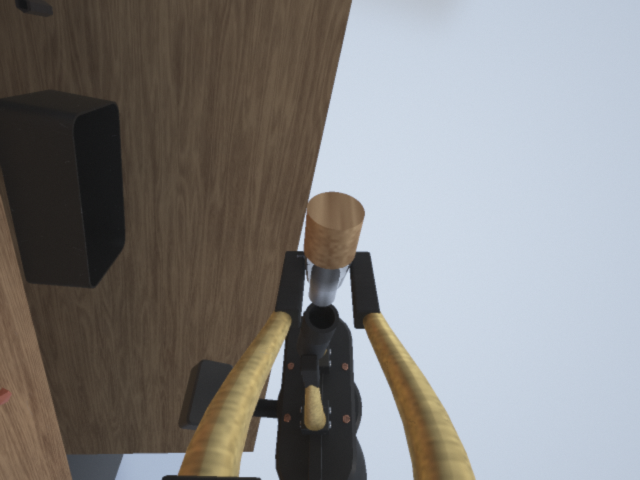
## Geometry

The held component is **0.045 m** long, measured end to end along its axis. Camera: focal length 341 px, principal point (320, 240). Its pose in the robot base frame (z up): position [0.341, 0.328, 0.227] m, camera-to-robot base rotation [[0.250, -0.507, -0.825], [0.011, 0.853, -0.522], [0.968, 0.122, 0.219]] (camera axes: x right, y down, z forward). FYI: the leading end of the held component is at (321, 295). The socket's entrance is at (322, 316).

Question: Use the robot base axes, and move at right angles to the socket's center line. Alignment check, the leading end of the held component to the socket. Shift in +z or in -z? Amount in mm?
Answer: 1.5 mm +z
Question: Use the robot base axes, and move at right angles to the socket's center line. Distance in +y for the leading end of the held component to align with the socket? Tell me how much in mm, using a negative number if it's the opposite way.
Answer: 4.0
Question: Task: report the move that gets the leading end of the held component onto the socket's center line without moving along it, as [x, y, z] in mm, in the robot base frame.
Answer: [0.6, 4.0, 1.5]
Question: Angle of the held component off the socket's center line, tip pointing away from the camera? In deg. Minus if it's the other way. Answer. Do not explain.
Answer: -6
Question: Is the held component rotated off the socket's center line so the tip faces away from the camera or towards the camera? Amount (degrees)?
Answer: 6 degrees towards
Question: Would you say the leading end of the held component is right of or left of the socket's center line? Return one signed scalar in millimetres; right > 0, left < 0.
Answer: -2.8
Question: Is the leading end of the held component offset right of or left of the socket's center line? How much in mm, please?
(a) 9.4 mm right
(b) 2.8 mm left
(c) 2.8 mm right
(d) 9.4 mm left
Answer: b
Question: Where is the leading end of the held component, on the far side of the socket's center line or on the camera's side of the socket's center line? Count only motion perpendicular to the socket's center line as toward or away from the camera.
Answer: far side
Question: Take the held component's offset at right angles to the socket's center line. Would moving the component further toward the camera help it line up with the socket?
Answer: Yes
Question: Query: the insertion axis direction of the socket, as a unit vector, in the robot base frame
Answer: [-0.99, 0.10, 0.10]
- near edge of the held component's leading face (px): (318, 306)
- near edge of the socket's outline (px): (318, 328)
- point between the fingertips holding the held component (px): (327, 259)
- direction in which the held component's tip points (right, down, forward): [-0.09, 0.70, 0.71]
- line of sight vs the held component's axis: 36 degrees
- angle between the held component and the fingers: 78 degrees
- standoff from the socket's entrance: 10.3 mm
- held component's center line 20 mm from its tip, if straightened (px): (330, 269)
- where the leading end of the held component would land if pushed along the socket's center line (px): (318, 307)
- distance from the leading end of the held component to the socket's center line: 4.3 mm
